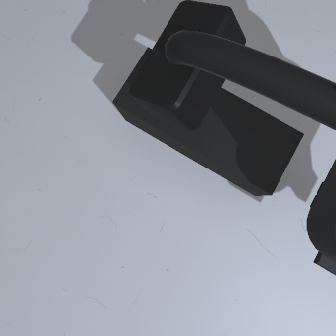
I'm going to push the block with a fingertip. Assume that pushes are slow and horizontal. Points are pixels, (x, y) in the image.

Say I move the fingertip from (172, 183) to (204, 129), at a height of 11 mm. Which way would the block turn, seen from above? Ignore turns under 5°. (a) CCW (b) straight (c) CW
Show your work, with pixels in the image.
In the image, it goes mostly up.
The center of mass is at (204, 126). Projected to the push's height, it's at (203, 130).
The push's line passes through the center of mass.
Pushing up, through the center of mass, slides it with almost no turn.
Answer: b
